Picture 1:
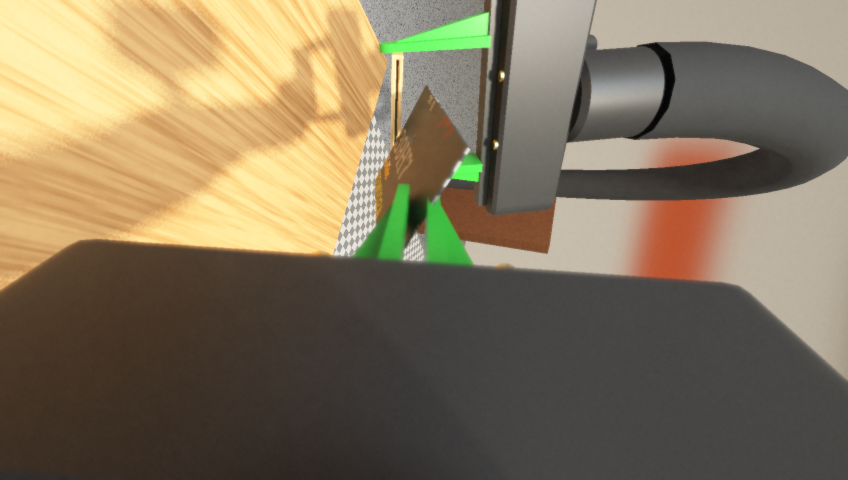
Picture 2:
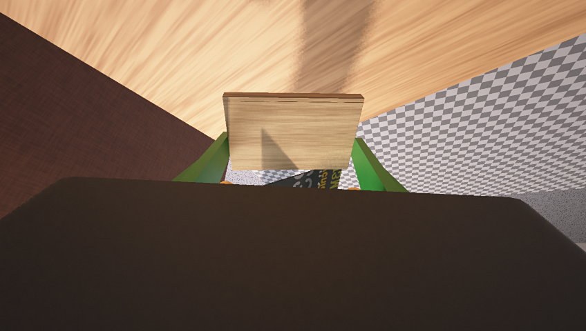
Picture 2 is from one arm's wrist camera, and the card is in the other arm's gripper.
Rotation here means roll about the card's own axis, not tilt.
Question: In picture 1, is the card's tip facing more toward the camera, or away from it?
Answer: Away

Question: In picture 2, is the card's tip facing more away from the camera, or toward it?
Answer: Toward

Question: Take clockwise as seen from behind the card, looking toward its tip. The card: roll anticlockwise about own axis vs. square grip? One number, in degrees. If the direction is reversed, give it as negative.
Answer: -26
